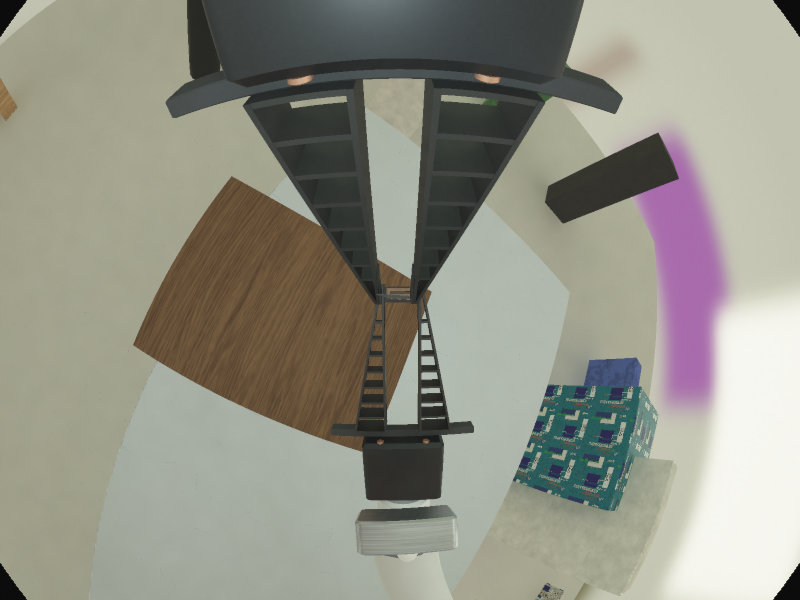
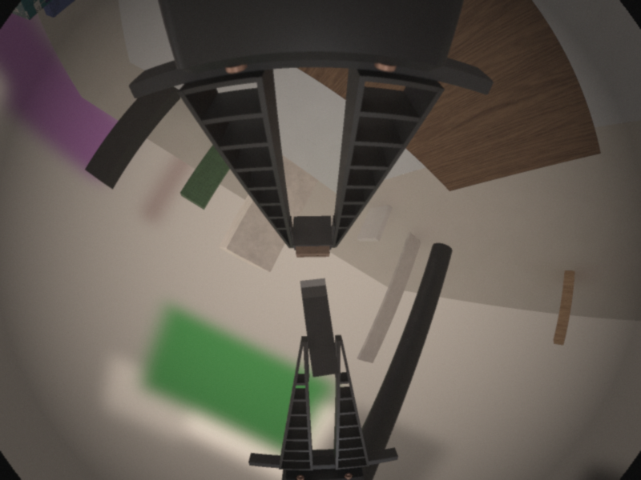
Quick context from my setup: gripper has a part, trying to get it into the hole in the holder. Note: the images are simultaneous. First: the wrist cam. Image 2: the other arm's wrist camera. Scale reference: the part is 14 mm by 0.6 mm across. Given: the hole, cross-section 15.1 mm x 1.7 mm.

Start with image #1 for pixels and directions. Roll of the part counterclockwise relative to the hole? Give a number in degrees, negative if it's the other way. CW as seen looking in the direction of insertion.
-4
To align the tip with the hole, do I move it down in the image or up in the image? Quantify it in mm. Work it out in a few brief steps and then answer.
Tip at (402, 298), hole at (401, 292)
Gap along the axis ≈ 15.1 mm
Pushed straight in, it lands at (402, 301)
Its miss has a component of 8.5 px down in the image
Scale that way ≈ 1.49 px/mm
Offset = 8.5 / 1.49 = 5.7 mm
=> up, 5.7 mm
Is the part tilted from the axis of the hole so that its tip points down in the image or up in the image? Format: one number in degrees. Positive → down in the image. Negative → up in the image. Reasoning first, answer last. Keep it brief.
Tip at (402, 298)
50 mm back along its center line: (392, 295)
If it were straight, that would be at (405, 288)
The difference has a component of 6.6 px down in the image
At about 2.2 px/mm, that's 6.6 / 2.2 = 3.0 mm
Its back end leans asin(3.0 / 50) = 3° that way, so its tip points up in the image
=> -3
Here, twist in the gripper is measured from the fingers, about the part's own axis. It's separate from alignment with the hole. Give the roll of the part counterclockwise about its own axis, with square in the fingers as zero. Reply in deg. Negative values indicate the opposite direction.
-4
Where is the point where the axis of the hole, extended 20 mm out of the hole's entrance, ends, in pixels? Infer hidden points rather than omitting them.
(402, 288)
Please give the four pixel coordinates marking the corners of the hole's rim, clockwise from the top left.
(390, 291), (412, 291), (412, 293), (390, 293)
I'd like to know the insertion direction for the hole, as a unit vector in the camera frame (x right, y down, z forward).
[-0.01, 0.09, 1.00]
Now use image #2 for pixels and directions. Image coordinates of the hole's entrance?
(312, 255)
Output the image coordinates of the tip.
(312, 279)
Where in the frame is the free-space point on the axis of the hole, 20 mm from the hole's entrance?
(313, 289)
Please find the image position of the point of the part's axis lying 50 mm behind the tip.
(325, 369)
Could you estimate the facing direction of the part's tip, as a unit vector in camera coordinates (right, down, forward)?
[-0.14, -0.91, 0.38]
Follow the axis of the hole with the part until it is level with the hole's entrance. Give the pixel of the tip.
(312, 253)
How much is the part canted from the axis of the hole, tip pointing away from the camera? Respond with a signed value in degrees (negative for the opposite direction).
3
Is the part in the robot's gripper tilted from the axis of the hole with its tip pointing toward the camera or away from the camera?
away
